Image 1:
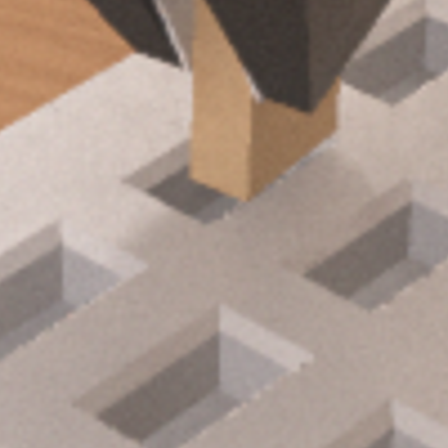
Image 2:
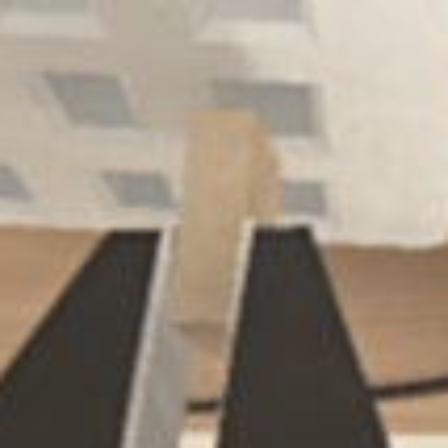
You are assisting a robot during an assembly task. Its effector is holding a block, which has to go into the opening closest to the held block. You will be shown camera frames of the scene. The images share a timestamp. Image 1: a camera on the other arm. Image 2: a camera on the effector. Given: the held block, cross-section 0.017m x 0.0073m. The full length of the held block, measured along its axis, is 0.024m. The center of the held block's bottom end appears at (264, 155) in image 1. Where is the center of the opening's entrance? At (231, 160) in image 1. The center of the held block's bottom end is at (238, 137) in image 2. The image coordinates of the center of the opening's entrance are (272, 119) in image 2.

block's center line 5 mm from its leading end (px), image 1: (265, 116)
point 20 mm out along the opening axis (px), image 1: (237, 1)
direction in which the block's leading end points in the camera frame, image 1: [0.03, 0.87, 0.49]
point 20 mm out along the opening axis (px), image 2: (258, 287)
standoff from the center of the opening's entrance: 2 mm
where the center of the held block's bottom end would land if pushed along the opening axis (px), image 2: (240, 120)
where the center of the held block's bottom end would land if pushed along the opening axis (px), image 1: (263, 172)

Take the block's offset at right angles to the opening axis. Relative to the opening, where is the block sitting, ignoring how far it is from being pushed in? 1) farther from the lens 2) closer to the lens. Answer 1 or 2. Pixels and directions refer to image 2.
1

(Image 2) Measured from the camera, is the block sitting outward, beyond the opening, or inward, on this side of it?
Outward

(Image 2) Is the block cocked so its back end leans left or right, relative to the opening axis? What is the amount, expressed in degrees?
0°

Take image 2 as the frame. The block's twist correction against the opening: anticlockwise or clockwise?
The twist correction is clockwise.

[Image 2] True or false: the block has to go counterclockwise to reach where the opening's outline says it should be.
False.

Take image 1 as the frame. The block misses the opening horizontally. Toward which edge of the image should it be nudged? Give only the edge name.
left

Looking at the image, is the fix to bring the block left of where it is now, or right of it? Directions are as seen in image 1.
The fix is to bring it left.
